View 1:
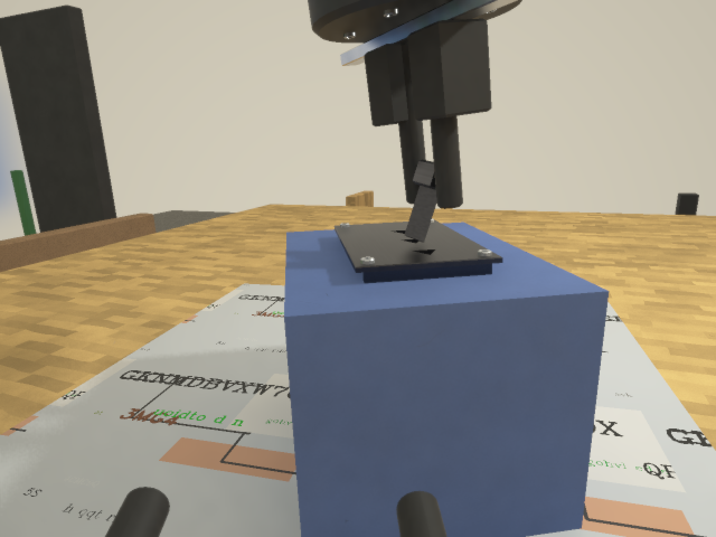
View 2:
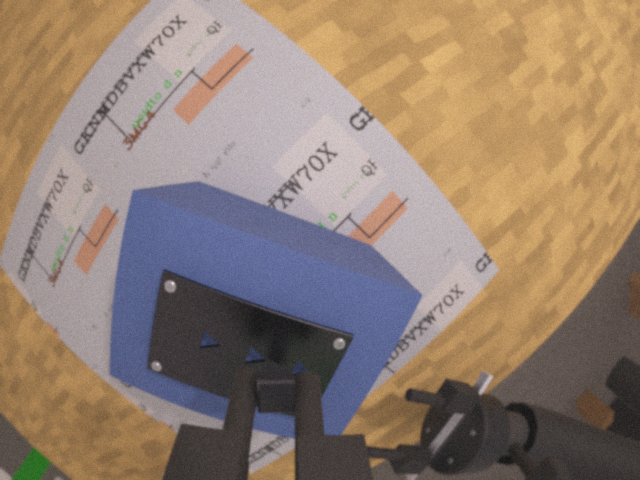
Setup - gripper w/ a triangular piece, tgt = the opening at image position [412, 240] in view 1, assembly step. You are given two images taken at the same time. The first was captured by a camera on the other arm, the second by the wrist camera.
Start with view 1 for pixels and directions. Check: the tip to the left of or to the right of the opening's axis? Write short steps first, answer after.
Tip at (416, 239), opening at (412, 240)
Gap along the axis ≈ 2.6 mm
Pushed straight in, it lands at (416, 245)
Its miss has a component of 4.0 px to the right
Scale that way ≈ 2.18 px/mm
Offset = 4.0 / 2.18 = 1.8 mm
Final answer: right

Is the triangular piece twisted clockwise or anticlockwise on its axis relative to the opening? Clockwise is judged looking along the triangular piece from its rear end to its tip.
anticlockwise

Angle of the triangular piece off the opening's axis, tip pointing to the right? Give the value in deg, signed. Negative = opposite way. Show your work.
Tip at (416, 239)
20 mm back along its center line: (430, 196)
If it were straight, that would be at (416, 194)
The difference has a component of 13.8 px to the right
At about 2.29 px/mm, that's 13.8 / 2.29 = 6.0 mm
Its rear end leans asin(6.0 / 20) = 17° that way, so its tip points to the left
Final answer: -17

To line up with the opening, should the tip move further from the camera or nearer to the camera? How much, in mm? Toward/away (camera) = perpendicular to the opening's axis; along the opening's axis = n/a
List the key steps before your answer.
View 1: tip at (416, 239), opening at (412, 240)
View 2: tip at (273, 367), opening at (254, 357)
Let g be the gap along the axis, d the offset away from view 1's camera, and s the offset to the right in view 1
s ≈ 1.8 mm
In view 1 it looks 0.5 mm out along the axis: 0.98 g + 0.21 d = 0.5
In view 2 it looks 9.5 mm across the axis (right is positive): -0.93 d + 0.38 s = 9.5
Solving: g = 2.5 mm, d = -9.5 mm
Final answer: 9.5 mm further

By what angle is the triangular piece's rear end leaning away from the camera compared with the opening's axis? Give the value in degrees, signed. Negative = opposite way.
6
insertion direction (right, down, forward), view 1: [0.03, 0.96, 0.27]
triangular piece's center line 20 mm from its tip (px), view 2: (274, 383)
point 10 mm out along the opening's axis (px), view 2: (251, 370)
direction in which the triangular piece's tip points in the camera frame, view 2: [-0.18, 0.08, 0.98]
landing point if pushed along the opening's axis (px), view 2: (273, 364)

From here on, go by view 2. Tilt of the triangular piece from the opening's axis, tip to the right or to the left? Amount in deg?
3° left

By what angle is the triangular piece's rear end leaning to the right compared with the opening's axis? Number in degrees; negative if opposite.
3
